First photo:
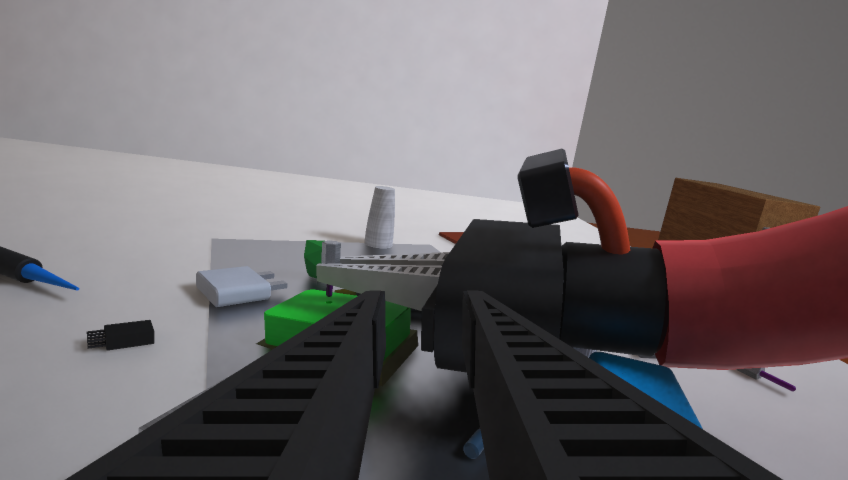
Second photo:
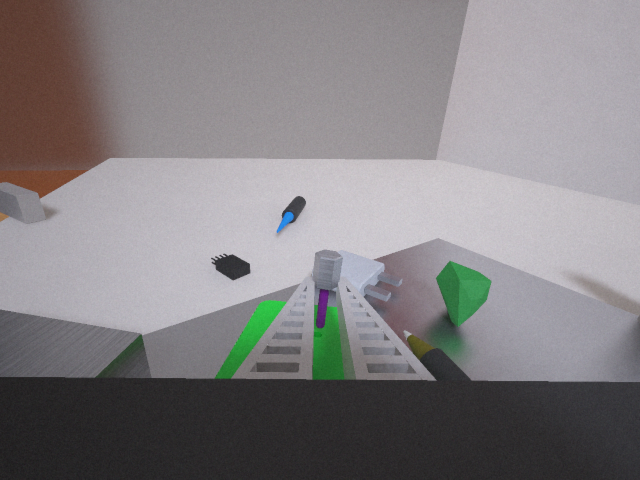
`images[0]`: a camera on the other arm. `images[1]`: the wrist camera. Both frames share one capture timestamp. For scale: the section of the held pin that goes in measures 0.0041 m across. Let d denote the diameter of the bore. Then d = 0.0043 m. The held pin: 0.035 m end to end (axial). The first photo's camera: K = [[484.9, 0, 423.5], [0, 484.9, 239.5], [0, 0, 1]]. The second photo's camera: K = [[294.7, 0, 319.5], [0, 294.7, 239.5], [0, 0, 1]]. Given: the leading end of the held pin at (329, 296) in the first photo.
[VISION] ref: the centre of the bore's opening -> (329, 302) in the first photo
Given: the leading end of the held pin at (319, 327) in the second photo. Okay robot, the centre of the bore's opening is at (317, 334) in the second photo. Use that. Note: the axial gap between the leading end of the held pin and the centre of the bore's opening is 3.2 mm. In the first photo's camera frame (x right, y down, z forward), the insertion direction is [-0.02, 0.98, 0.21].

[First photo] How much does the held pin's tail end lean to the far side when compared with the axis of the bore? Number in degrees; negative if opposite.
1
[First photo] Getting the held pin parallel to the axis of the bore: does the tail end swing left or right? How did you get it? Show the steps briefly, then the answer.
Tip at (329, 296)
30 mm back along its center line: (331, 250)
If it were straight, that would be at (328, 250)
The difference has a component of 3.1 px right
At about 1.65 px/mm, that's 3.1 / 1.65 = 1.9 mm
Its tail end leans asin(1.9 / 30) = 4° that way, so its tip points left
=> Left
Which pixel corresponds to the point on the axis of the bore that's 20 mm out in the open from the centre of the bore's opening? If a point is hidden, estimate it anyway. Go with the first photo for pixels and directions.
(328, 271)
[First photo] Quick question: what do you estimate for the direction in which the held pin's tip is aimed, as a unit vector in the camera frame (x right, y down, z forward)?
[-0.08, 0.98, 0.19]
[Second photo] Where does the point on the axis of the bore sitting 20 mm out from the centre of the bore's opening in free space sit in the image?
(320, 293)
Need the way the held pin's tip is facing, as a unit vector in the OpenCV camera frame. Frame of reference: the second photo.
[-0.11, 0.94, 0.32]
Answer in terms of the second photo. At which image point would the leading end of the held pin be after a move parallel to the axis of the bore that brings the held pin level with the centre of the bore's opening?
(319, 334)
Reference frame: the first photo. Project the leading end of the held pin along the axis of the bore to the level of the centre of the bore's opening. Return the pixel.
(329, 301)
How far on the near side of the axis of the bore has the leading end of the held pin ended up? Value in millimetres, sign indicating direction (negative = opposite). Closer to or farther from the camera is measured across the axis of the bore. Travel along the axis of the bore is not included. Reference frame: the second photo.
-0.4
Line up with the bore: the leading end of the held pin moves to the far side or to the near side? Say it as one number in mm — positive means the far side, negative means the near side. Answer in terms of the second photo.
-0.4
